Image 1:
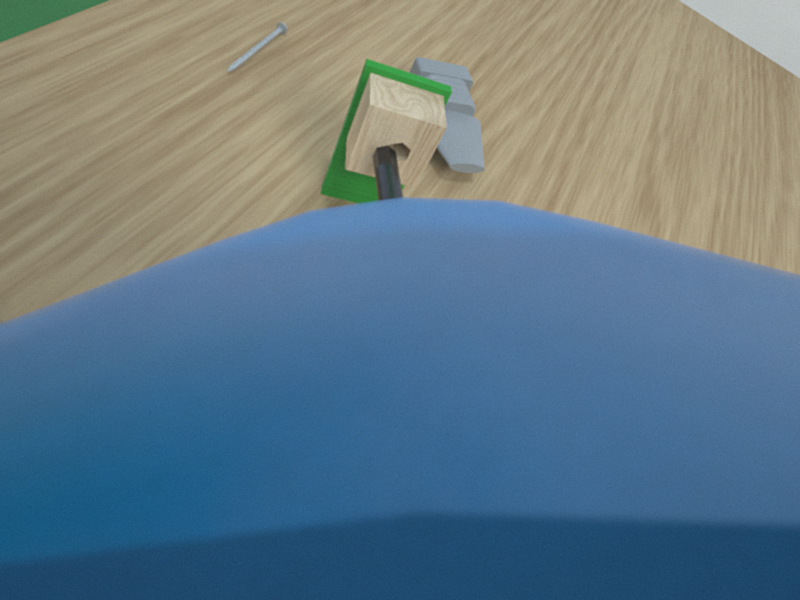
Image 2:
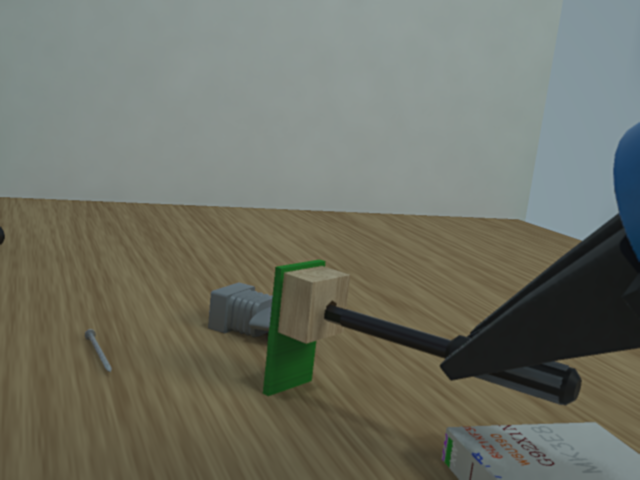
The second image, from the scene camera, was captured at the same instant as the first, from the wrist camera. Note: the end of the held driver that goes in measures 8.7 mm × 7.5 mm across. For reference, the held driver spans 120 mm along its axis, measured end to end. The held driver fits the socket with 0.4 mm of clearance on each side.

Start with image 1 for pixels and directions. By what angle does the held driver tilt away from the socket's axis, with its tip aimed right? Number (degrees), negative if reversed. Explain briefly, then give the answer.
Tip at (383,153)
10 mm back along its center line: (386,172)
If it were straight, that would be at (384,172)
The difference has a component of 2.7 px right
At about 2.83 px/mm, that's 2.7 / 2.83 = 1.0 mm
Its tail end leans asin(1.0 / 10) = 6° that way, so its tip points left
So: -6
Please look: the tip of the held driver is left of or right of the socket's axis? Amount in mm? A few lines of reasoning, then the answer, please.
Tip at (383,153), socket at (398,152)
Gap along the axis ≈ 2.7 mm
Pushed straight in, it lands at (383,148)
Its miss has a component of 14.2 px left
Scale that way ≈ 2.72 px/mm
Offset = 14.2 / 2.72 = 5.2 mm
So: Left, 5.2 mm
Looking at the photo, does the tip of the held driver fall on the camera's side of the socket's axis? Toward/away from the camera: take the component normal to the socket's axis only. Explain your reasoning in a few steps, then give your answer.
Image 1: tip at (383,153), socket at (398,152)
Image 2: tip at (327,312), socket at (331,309)
Let g be the gap along the axis, d the offset away from image 1's camera, and s the offset to the right in image 1
s ≈ -5.2 mm
In image 1 it looks 0.1 mm out along the axis: 0.64 g + 0.77 d + 0.01 s = 0.1
In image 2 it looks 2.0 mm across the axis (down is positive): 0.75 d - 0.67 s = 2.0
Solving: g = 2.6 mm, d = -2.0 mm
So: Yes
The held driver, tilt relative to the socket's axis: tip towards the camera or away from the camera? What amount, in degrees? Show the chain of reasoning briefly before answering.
Tip at (383,153)
10 mm back along its center line: (386,172)
If it were straight, that would be at (384,172)
The difference has a component of 0.6 px away from the camera
At about 2.16 px/mm, that's 0.6 / 2.16 = 0.3 mm
Its tail end leans asin(0.3 / 10) = 2° that way, so its tip points towards the camera
So: Towards, 2°
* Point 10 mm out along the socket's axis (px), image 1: (398,170)
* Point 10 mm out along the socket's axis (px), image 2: (346,315)
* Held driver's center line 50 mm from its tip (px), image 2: (420,341)
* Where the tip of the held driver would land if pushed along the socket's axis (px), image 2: (323,311)
